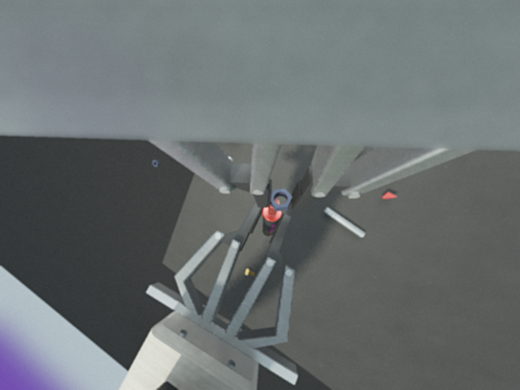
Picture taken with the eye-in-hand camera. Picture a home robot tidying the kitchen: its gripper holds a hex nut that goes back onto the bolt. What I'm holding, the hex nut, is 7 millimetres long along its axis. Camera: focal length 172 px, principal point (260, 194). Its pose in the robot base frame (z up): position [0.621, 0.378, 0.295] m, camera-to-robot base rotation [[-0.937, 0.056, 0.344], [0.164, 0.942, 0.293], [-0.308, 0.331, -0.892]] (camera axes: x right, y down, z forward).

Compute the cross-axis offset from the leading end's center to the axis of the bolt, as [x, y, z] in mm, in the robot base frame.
[4.0, -0.8, 1.2]
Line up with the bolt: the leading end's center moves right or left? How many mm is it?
4 mm left
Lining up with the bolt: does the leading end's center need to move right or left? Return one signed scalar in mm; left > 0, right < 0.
4
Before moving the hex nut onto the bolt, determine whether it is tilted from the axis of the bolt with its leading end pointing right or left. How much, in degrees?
7 degrees right
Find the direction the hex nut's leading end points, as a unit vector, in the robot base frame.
[0.23, 0.68, -0.69]
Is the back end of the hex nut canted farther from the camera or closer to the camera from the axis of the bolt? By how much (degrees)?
4 degrees farther
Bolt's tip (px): (274, 202)
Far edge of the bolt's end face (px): (275, 197)
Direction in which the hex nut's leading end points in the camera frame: [0.11, 0.43, 0.90]
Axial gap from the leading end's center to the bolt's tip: 2 mm
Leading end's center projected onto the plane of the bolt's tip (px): (280, 203)
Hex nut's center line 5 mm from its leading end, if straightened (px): (281, 199)
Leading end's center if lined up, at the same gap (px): (274, 202)
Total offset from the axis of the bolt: 4 mm
